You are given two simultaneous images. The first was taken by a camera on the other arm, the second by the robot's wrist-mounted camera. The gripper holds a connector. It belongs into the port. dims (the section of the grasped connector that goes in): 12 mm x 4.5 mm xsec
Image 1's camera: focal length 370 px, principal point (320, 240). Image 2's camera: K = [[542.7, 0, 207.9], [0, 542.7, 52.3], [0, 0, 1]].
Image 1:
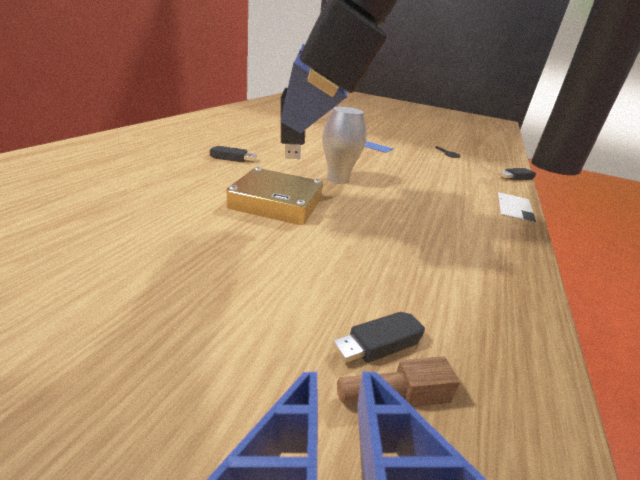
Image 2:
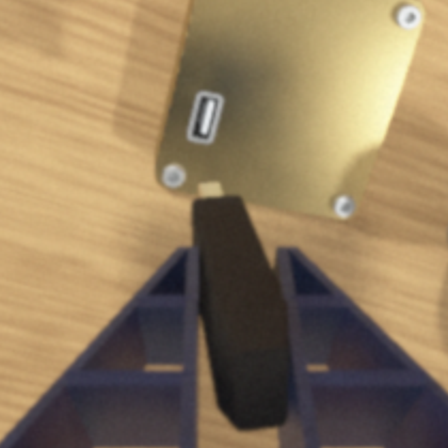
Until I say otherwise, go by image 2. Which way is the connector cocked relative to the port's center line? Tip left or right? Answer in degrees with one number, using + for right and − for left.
-4
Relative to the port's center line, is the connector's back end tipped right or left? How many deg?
right, 4°
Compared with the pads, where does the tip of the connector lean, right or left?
left
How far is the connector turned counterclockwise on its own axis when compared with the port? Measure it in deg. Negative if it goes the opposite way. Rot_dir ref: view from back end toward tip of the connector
14
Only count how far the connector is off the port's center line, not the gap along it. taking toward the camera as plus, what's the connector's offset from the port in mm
-7.0 mm
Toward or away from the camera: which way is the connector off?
Away from the camera
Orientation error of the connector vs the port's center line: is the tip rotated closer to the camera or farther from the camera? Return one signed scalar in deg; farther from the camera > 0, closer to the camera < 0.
3
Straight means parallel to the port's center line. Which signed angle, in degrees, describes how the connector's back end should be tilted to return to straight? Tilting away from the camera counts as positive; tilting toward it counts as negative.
+3°
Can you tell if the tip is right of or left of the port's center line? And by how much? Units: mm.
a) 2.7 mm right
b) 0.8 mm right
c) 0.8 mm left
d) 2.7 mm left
d
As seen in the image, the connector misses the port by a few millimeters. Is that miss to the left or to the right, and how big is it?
To the left, 2.7 mm
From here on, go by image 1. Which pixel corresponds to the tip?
(292, 158)
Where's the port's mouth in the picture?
(280, 196)
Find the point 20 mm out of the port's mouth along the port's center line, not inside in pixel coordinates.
(282, 173)
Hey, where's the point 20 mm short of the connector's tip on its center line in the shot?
(293, 132)
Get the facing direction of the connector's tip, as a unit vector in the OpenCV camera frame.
[-0.05, 0.89, 0.45]
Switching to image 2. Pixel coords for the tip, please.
(209, 207)
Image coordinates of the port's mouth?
(205, 118)
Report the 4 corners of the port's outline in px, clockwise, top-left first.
(201, 95), (219, 98), (208, 140), (190, 136)
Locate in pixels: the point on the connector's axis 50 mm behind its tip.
(260, 386)
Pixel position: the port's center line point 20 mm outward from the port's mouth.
(211, 149)
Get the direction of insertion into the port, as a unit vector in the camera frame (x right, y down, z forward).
[-0.08, -0.27, 0.96]
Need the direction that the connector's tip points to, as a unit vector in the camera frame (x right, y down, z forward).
[-0.14, -0.20, 0.97]
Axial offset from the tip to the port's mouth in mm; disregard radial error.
33.8 mm
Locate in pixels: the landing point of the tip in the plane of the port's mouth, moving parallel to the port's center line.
(199, 142)
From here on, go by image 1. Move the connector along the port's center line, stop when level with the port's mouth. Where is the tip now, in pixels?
(289, 198)
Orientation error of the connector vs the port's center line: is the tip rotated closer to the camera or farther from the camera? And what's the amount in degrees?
closer, 4°
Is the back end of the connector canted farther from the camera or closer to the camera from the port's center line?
farther
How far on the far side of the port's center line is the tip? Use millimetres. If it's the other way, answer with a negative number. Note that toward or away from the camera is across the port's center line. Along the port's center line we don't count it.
-2.1
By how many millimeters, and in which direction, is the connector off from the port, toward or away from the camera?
2.1 mm toward the camera
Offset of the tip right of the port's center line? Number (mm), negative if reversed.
7.2
